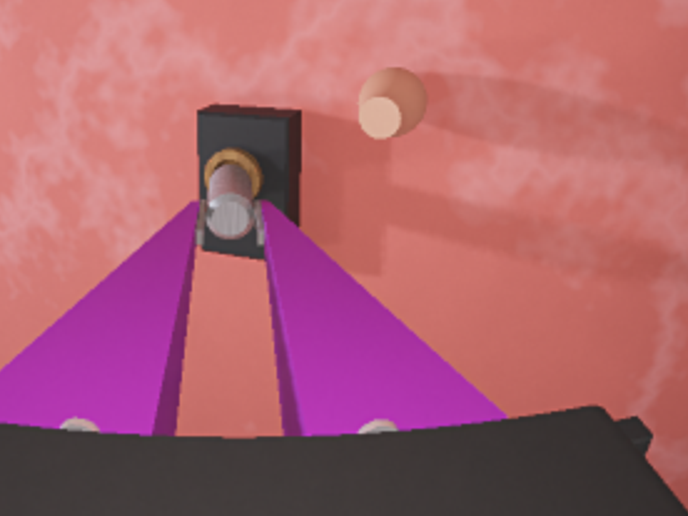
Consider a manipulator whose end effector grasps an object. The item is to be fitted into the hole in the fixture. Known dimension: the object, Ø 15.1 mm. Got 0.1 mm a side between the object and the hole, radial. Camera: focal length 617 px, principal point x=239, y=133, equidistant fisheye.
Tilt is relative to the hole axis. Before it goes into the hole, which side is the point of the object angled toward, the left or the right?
It's angled toward the left.
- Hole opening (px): x=230, y=179
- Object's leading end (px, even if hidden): x=230, y=183
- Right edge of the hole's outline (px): x=250, y=181
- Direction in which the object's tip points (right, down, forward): [-0.01, -0.21, 0.98]
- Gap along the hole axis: 2.3 mm
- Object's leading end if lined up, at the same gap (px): x=228, y=181
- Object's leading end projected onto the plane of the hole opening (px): x=233, y=181
